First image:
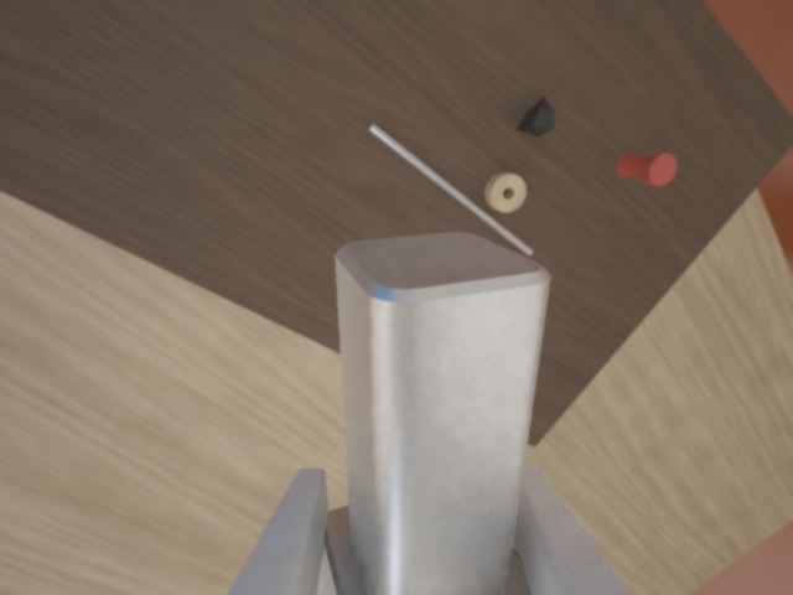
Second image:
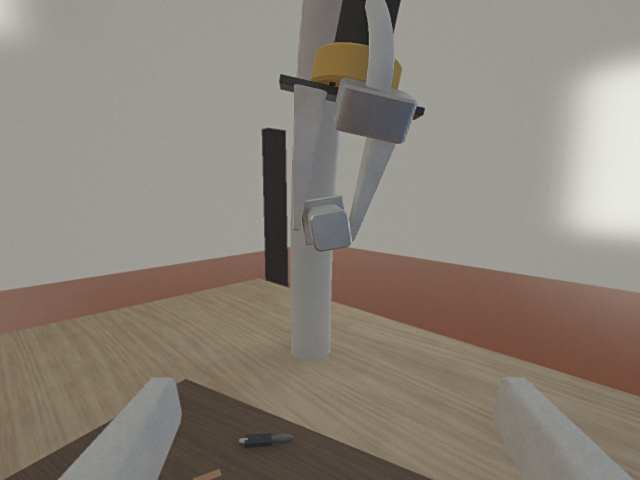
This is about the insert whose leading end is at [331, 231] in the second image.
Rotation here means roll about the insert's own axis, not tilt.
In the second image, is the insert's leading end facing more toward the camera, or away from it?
toward
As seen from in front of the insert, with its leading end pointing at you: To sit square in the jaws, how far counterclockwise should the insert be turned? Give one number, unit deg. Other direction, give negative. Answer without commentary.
-21
